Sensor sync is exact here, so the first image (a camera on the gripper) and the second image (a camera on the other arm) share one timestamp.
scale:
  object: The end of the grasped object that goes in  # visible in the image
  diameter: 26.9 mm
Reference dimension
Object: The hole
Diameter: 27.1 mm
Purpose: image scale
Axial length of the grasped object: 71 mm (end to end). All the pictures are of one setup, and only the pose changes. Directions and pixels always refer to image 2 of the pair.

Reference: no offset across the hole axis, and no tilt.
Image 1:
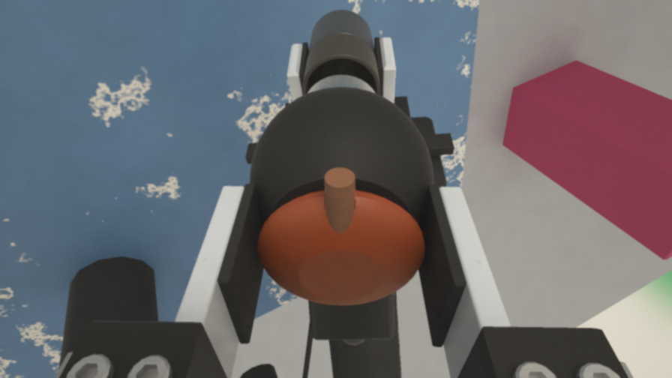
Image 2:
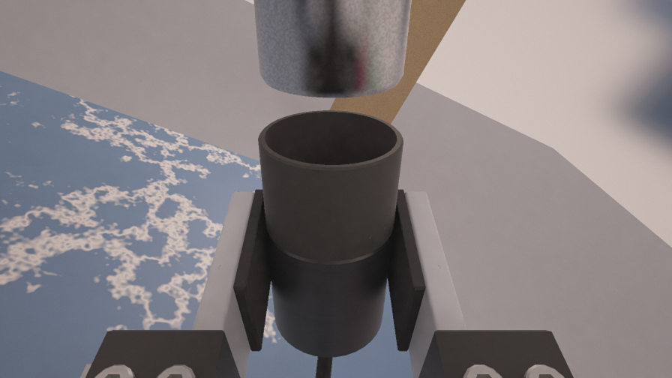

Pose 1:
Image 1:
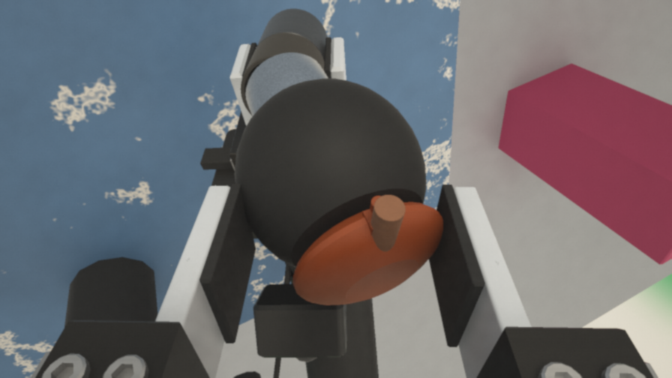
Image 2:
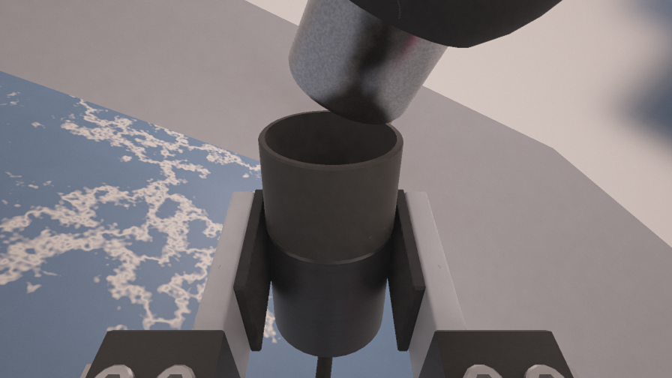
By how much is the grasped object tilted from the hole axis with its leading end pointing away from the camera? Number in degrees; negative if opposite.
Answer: 15
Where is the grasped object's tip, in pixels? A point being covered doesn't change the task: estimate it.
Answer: (347,83)
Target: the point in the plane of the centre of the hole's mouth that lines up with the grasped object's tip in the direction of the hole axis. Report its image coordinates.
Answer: (345,121)

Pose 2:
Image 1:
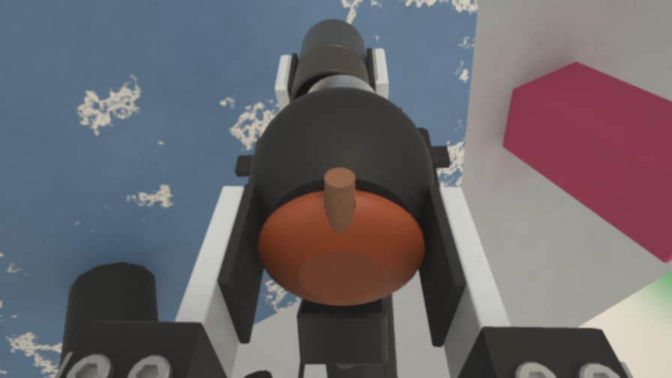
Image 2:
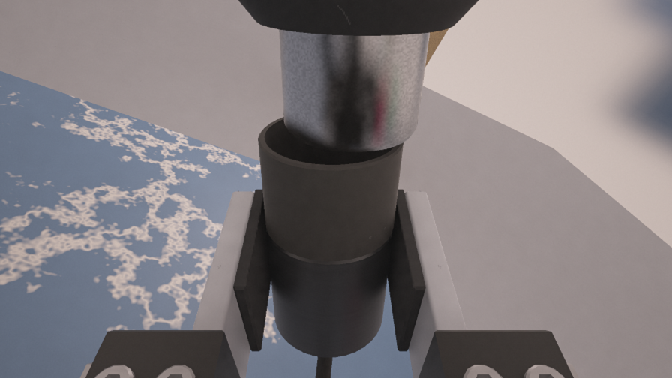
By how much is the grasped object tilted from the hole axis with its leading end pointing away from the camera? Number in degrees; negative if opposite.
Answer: 0
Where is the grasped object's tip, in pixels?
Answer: (350,125)
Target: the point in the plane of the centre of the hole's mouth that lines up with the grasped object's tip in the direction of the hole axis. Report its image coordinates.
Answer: (349,133)
